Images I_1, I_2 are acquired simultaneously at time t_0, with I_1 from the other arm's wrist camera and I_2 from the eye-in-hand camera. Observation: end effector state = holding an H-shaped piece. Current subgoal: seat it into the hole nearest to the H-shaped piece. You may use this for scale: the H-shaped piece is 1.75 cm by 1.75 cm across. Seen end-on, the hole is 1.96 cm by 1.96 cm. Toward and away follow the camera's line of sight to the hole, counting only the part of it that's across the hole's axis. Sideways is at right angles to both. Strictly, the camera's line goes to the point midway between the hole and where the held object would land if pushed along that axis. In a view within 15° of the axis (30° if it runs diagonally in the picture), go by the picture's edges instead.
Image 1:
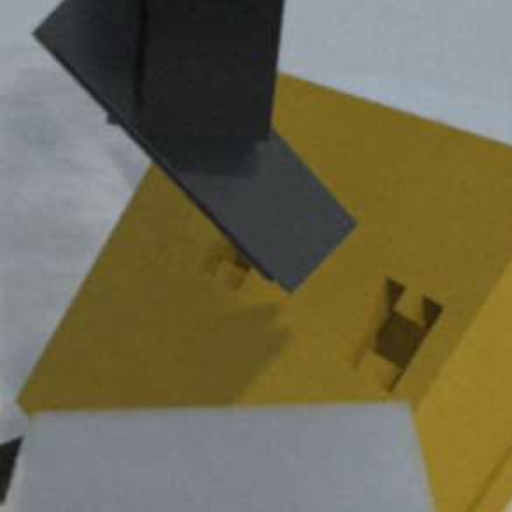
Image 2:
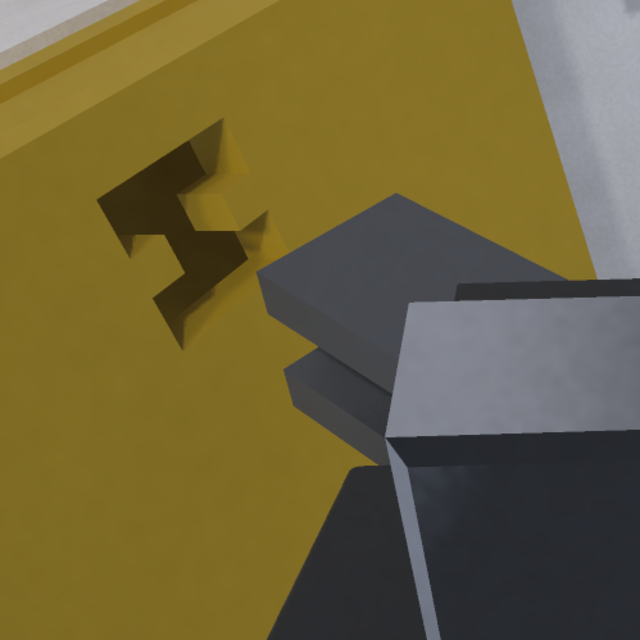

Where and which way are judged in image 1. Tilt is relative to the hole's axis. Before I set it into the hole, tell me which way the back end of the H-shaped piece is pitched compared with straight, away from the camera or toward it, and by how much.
Away from the camera by 16°
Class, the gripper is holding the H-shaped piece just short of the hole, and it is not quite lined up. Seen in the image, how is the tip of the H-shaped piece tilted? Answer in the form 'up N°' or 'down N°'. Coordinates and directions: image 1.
down 14°
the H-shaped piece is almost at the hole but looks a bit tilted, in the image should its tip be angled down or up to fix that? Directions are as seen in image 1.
its tip should be angled up.
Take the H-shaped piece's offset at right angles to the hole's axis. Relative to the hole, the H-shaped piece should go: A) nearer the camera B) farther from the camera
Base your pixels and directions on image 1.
A
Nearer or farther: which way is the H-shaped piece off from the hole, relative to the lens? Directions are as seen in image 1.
Farther
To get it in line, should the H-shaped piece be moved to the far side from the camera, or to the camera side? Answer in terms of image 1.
To the camera side, 5.1 mm.
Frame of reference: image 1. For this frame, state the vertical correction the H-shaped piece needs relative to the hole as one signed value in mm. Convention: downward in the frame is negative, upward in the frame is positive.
-4.9 mm
